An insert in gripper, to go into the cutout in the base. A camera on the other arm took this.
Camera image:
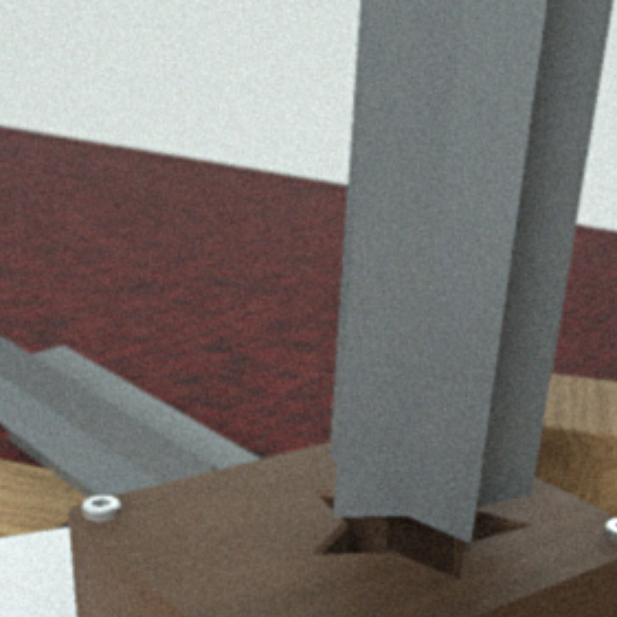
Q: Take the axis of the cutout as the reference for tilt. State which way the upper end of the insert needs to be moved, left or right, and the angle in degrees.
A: Left, 2 degrees
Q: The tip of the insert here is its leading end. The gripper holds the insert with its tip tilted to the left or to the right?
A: The tip is tilted to the left.
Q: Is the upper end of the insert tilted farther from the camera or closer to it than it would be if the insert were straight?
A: closer
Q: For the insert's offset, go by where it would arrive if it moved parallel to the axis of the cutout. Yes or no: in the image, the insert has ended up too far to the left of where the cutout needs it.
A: No
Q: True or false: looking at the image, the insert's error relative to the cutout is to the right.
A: True
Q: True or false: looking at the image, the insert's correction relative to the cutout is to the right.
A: False
